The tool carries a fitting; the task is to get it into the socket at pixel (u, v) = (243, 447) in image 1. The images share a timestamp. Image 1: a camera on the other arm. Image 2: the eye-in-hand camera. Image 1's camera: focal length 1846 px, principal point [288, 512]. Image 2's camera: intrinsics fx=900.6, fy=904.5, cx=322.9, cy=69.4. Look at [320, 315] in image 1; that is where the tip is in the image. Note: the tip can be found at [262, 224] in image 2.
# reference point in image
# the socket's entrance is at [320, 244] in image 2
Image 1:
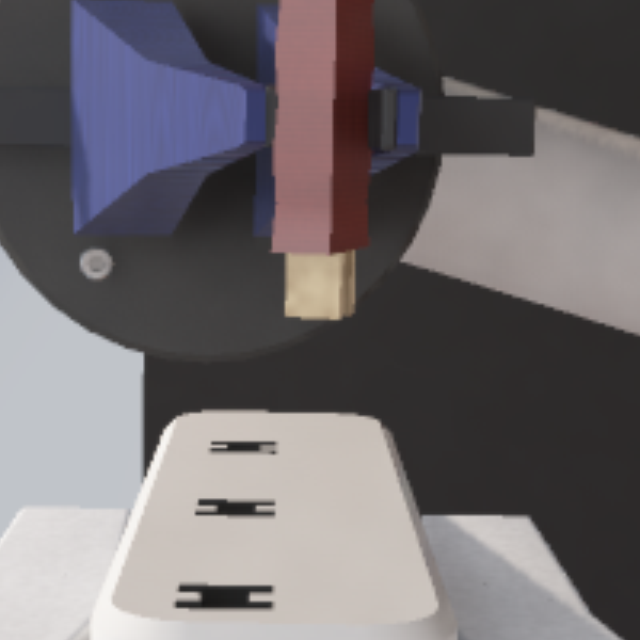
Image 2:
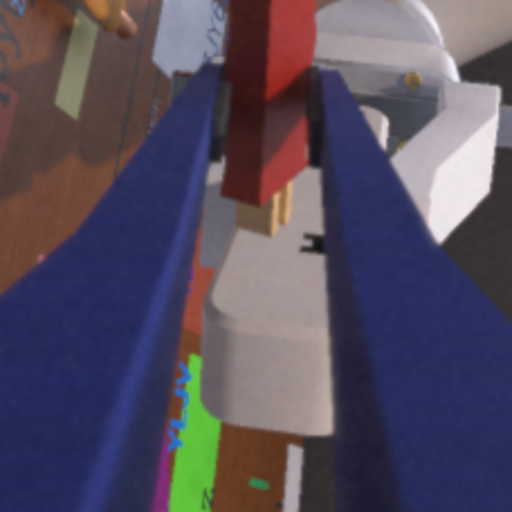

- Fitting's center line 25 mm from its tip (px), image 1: [326, 51]
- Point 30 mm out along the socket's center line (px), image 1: [248, 107]
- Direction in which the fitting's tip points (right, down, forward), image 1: [-0.02, 0.98, 0.21]
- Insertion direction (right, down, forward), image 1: [-0.02, 0.98, 0.20]
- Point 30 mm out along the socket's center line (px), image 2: [336, 57]
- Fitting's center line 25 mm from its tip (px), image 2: [272, 45]
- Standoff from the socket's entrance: 11 mm
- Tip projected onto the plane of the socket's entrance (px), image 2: [258, 292]
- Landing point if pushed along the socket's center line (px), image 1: [317, 422]

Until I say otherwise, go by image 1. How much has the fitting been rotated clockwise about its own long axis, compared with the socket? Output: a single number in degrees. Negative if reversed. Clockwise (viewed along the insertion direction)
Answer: 18

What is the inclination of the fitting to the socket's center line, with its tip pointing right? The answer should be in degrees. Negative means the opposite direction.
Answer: 0

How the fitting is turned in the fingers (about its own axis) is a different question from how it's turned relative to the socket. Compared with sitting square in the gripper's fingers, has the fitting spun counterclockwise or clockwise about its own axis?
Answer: Clockwise

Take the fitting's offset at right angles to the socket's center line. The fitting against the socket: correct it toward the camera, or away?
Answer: toward the camera

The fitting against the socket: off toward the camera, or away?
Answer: away

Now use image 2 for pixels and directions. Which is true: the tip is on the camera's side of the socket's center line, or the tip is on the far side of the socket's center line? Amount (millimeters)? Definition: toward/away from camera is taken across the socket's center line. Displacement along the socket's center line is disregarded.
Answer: Camera's side, 14 mm

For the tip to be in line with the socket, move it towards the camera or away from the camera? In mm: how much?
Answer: Away, 14 mm
